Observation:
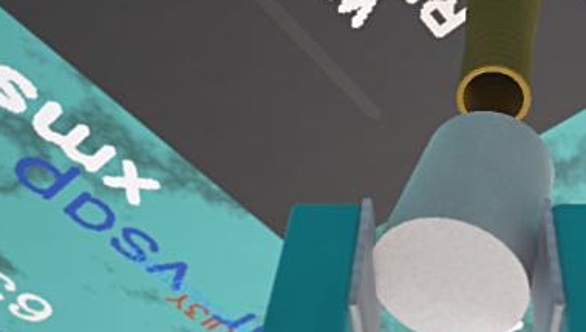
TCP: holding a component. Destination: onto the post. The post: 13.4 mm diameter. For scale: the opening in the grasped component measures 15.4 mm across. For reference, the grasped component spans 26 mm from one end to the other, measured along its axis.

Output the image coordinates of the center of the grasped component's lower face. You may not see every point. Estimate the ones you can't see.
(488, 169)
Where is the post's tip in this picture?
(493, 99)
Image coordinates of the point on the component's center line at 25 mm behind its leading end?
(449, 278)
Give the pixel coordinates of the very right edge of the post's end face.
(530, 102)
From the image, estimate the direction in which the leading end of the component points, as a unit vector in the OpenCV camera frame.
[0.22, -0.59, 0.78]
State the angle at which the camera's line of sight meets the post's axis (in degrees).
31°
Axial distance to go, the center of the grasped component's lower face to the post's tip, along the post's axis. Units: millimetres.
25.4 mm
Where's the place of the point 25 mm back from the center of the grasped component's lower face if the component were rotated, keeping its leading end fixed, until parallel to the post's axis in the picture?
(476, 294)
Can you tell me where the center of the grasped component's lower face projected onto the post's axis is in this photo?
(484, 186)
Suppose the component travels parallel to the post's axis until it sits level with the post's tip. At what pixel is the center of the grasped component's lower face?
(497, 82)
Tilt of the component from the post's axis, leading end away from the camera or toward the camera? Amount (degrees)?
Away, 5°
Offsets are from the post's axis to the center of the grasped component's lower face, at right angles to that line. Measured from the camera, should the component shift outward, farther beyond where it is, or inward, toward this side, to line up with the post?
Outward
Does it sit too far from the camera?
No.
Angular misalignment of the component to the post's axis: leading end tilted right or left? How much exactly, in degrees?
Right, 8°
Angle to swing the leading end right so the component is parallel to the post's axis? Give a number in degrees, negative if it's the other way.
-8
